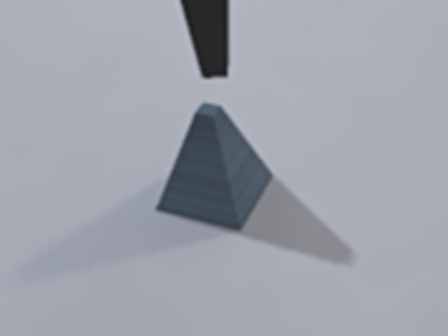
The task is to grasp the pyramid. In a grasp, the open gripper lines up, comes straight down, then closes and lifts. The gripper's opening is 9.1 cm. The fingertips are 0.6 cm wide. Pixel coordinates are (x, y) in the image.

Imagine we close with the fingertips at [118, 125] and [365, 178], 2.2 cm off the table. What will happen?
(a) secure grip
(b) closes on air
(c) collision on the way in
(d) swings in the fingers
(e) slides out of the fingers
a
